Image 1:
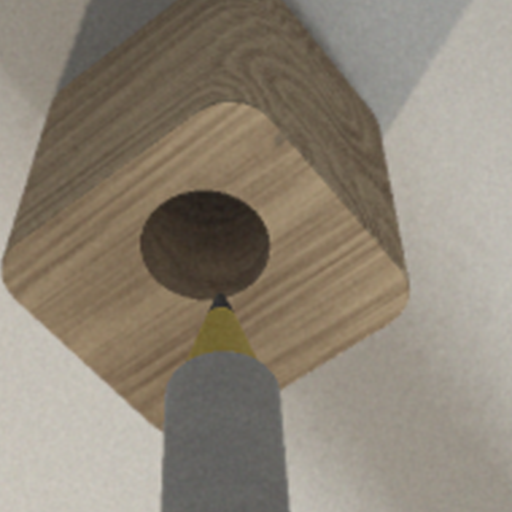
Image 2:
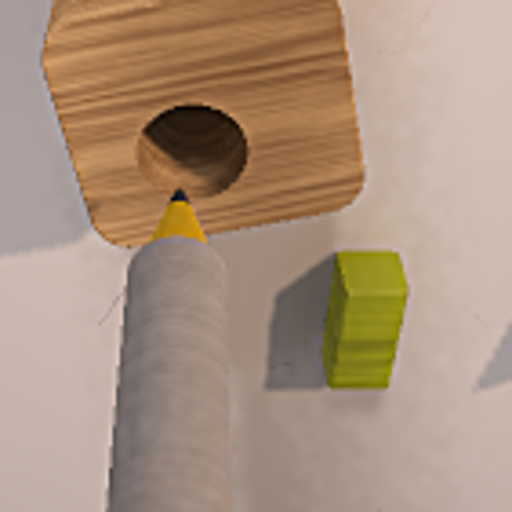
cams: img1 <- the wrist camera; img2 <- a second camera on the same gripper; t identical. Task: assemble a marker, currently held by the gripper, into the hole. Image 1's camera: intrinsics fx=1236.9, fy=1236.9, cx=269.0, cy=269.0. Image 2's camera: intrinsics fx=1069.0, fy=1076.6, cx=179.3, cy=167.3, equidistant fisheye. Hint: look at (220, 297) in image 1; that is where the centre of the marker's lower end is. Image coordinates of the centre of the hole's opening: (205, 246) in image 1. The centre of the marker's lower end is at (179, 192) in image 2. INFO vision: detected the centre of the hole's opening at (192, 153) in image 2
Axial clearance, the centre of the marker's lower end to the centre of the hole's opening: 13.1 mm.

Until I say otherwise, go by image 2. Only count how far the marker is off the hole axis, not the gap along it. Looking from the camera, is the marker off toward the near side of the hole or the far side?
Near side
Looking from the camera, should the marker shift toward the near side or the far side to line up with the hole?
Far side
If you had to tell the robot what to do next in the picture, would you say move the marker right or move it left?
I'd say move it right.
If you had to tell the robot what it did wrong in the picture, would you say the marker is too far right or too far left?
I'd say it's too far left.
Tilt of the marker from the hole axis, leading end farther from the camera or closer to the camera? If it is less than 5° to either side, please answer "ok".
ok
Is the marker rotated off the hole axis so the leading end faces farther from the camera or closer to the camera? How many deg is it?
farther, 1°
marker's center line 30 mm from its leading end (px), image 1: (223, 444)
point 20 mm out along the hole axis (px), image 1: (200, 327)
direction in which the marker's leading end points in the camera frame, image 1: [-0.05, -0.55, 0.83]
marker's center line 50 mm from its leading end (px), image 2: (172, 421)
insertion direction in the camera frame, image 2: [-0.01, -0.55, 0.84]
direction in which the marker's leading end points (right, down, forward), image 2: [0.02, -0.53, 0.85]
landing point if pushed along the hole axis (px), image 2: (178, 148)
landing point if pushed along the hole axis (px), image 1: (222, 246)
